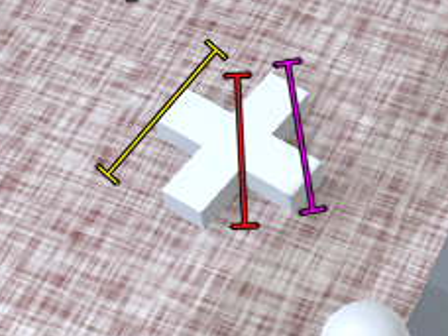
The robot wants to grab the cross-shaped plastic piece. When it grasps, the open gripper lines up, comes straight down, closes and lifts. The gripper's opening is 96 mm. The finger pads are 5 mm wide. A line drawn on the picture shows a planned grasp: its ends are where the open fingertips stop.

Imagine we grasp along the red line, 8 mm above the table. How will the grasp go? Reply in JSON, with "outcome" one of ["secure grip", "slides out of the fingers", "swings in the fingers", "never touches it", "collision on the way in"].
{"outcome": "secure grip"}
